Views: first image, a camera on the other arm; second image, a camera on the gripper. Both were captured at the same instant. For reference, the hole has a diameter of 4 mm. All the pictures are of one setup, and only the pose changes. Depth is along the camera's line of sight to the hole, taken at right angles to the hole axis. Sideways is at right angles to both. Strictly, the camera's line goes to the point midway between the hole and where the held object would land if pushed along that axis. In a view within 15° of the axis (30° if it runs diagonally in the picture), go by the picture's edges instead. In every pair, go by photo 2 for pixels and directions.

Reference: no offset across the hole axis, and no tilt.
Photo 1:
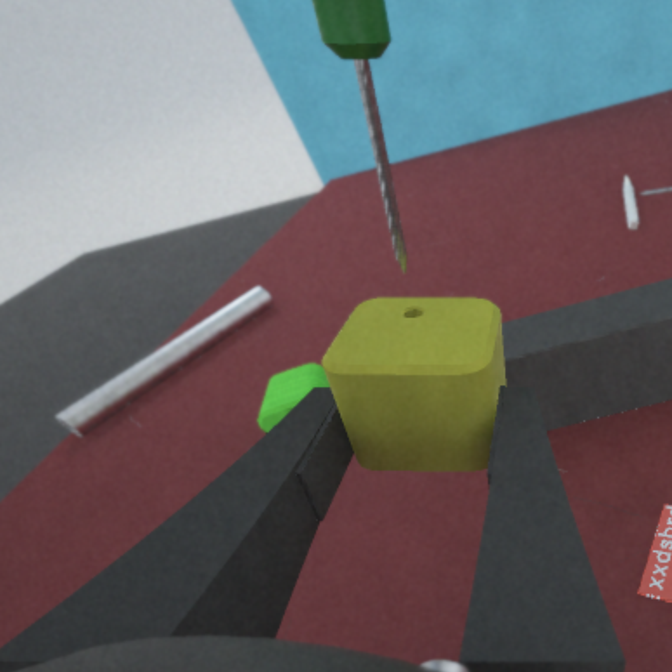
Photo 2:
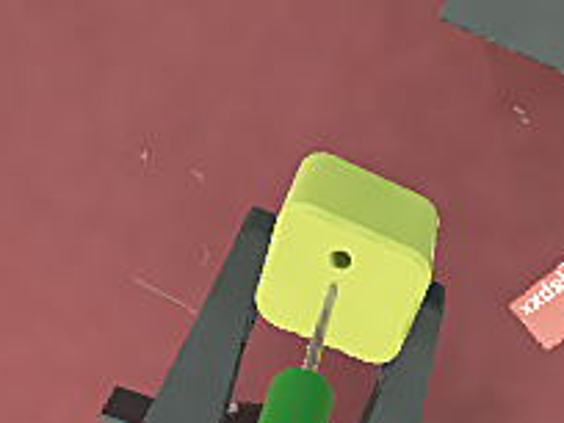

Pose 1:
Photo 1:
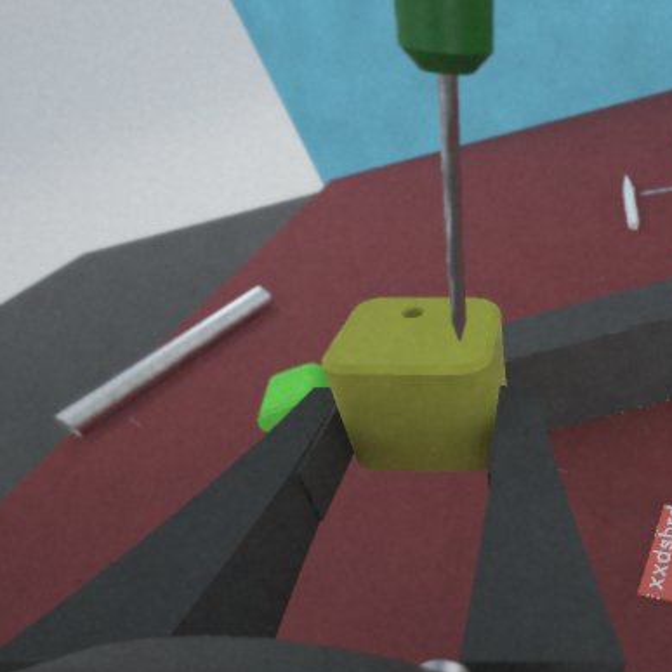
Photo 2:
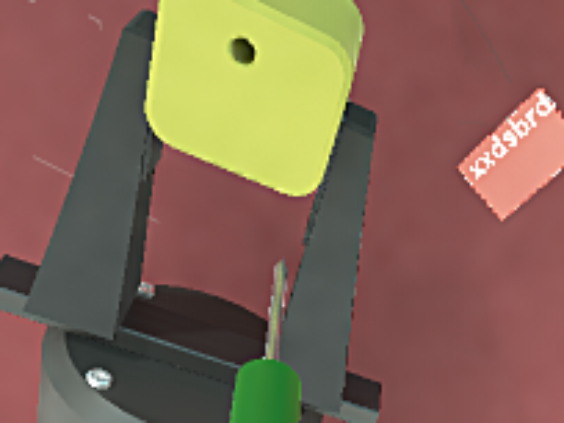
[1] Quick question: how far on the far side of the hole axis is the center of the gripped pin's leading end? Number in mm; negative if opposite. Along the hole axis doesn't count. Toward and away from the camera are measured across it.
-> 25.7
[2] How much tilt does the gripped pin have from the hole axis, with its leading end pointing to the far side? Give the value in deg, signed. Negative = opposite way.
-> -0.1
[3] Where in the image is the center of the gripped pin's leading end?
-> (282, 259)
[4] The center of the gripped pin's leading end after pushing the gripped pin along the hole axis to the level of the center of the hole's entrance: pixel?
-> (289, 234)

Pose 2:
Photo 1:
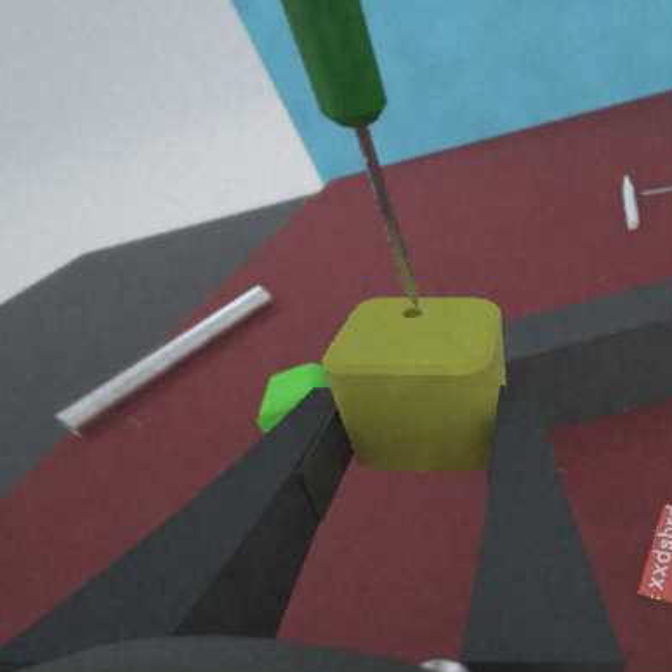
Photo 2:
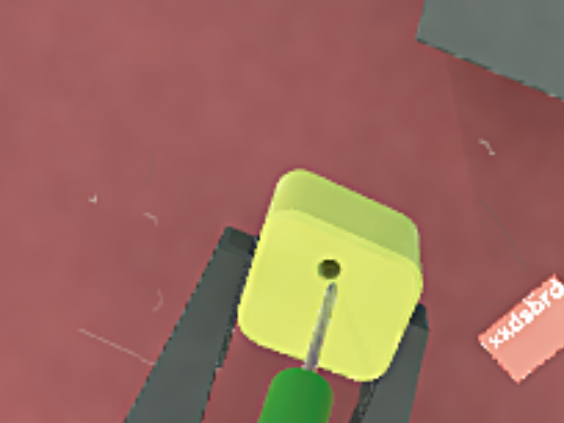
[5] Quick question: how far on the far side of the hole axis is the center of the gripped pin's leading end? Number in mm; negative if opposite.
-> 1.5
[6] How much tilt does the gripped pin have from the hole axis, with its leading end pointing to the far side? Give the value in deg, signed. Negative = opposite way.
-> -7.3
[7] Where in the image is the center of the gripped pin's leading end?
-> (334, 282)
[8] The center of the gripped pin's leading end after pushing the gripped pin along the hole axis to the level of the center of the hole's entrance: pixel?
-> (335, 278)
